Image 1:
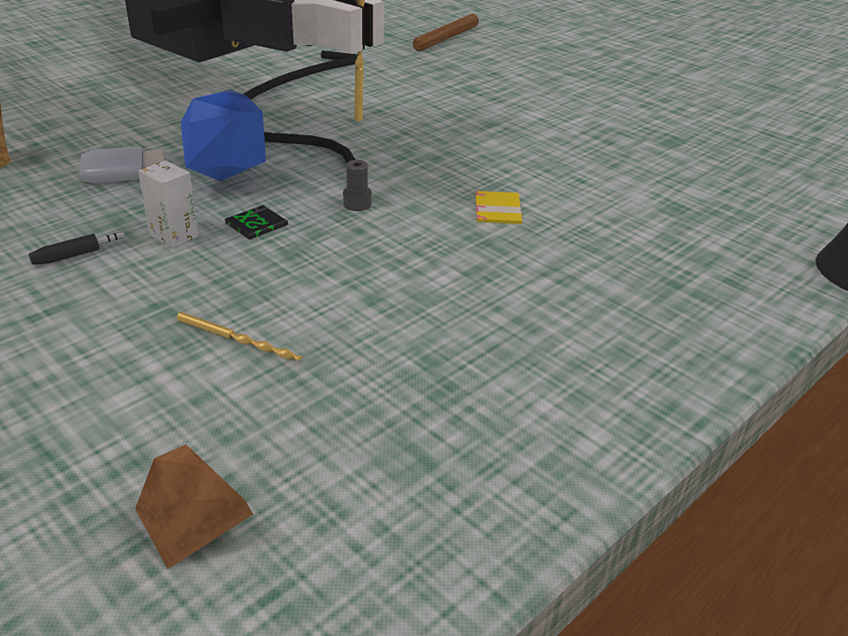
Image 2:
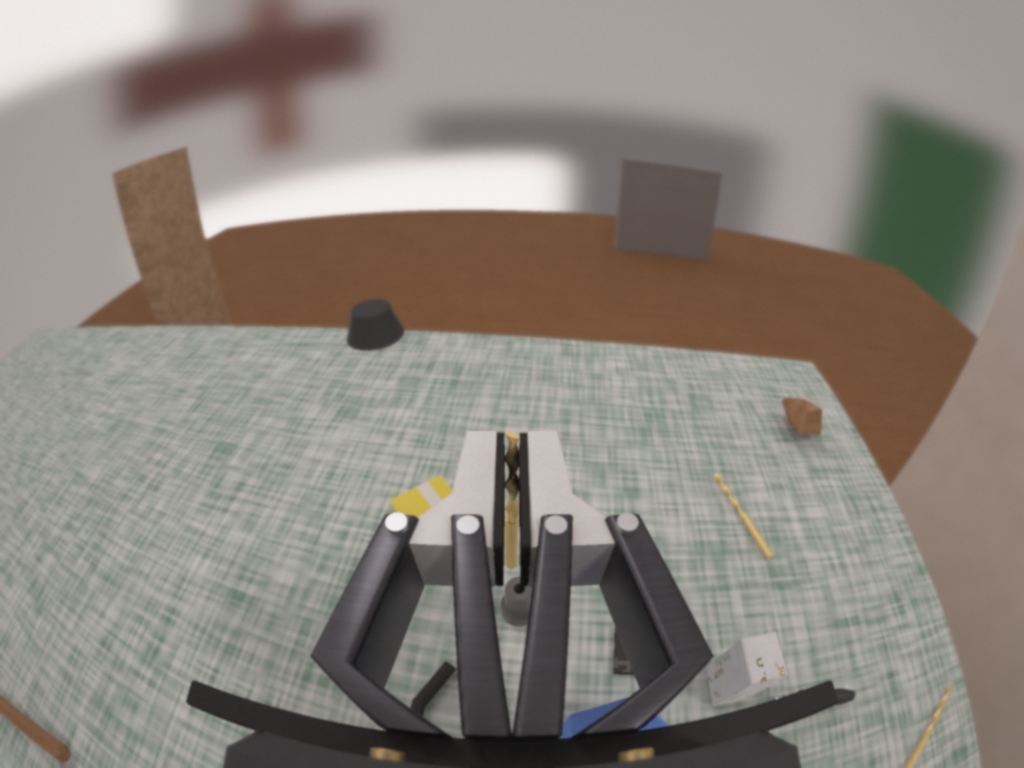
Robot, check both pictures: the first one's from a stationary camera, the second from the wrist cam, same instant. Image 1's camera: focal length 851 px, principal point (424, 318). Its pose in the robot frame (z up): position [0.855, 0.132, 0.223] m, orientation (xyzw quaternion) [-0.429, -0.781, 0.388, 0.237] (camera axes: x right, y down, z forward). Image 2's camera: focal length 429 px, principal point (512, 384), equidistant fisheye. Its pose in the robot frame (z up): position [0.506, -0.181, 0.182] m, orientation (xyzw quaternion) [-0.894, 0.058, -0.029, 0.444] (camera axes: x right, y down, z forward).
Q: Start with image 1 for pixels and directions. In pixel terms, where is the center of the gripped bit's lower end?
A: (358, 119)
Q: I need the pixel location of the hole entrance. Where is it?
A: (357, 164)
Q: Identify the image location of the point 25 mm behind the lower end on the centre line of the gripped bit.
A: (359, 72)
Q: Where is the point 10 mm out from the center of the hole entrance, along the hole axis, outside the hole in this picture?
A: (356, 146)
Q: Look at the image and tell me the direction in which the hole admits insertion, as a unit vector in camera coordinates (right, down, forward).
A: [-0.04, 0.81, 0.59]
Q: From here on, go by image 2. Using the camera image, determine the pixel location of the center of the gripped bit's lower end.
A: (511, 564)
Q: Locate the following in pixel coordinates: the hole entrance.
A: (519, 588)
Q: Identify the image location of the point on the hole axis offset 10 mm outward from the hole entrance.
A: (519, 577)
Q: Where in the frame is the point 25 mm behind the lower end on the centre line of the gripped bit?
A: (511, 523)
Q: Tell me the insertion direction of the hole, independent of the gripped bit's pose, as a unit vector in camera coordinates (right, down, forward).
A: [0.00, 0.80, 0.60]
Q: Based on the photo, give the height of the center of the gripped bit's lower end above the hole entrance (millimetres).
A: 23.4
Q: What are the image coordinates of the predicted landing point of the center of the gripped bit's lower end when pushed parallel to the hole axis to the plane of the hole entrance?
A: (511, 592)
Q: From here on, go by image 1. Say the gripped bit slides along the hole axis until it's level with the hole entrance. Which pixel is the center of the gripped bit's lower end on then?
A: (358, 161)
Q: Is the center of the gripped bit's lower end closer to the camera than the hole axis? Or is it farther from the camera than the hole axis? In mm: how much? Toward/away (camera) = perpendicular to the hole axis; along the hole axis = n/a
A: 3.4 mm farther
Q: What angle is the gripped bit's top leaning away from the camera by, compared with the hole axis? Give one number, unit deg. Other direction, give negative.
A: -2
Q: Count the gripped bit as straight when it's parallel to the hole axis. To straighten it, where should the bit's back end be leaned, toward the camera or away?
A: It should be leaned away from the camera.
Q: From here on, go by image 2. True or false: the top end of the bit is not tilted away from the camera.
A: False
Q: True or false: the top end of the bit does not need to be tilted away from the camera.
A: True
